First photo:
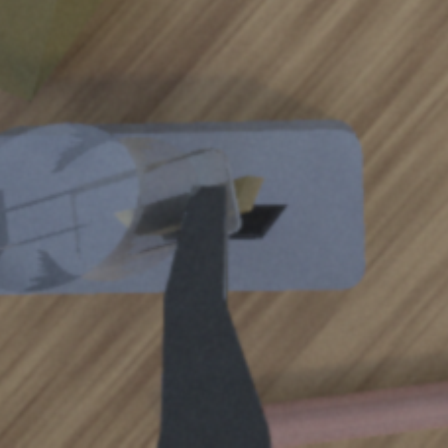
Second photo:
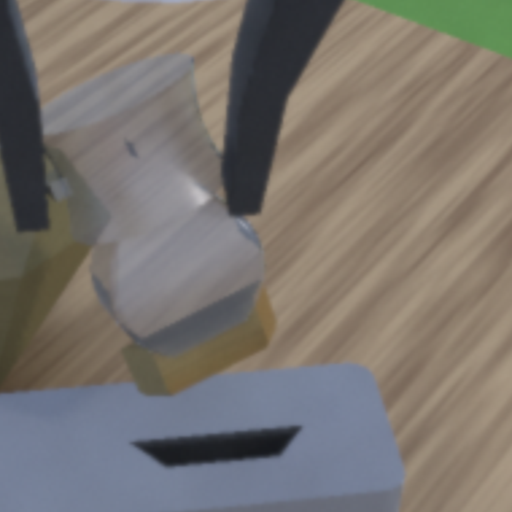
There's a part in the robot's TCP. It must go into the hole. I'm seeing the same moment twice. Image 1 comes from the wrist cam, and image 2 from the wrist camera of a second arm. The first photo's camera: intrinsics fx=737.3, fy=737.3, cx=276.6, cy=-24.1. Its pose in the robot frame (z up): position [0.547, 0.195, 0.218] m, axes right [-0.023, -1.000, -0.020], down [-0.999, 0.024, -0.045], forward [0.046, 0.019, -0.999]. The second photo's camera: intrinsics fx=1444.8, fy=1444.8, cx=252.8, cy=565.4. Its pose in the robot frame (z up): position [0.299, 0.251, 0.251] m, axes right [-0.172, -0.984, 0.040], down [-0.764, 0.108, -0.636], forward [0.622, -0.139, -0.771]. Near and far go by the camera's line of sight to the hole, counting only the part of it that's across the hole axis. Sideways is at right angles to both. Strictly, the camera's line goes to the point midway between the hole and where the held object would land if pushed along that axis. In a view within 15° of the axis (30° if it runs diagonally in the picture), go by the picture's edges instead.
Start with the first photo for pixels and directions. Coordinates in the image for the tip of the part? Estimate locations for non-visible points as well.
(204, 209)

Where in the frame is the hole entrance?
(213, 222)

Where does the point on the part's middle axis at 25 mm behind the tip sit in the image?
(147, 208)

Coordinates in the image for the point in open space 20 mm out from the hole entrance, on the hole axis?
(202, 250)

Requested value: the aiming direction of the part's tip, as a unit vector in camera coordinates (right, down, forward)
[0.33, 0.30, 0.90]

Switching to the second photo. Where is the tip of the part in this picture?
(215, 366)

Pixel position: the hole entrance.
(220, 447)

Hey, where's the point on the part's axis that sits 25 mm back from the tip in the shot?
(172, 254)

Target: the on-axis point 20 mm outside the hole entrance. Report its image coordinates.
(222, 373)

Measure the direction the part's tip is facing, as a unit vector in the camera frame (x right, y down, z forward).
[0.31, 0.75, 0.59]

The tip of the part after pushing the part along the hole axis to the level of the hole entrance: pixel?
(214, 422)

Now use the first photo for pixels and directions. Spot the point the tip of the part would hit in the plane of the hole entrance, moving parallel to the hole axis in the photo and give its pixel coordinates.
(211, 192)

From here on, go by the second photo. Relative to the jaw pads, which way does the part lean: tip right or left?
right

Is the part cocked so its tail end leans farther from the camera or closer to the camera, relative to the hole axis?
farther

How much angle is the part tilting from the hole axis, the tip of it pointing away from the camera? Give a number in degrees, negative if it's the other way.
-12.6

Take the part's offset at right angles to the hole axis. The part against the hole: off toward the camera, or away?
away

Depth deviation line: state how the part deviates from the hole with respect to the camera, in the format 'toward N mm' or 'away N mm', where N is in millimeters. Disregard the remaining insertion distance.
away 6.9 mm

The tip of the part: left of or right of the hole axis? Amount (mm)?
1.4 mm left

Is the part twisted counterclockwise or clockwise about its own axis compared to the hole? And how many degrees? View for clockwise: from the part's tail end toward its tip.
15.1 deg counterclockwise

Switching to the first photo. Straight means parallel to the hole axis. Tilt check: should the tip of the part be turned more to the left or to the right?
left

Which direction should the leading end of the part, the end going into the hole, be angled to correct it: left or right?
left
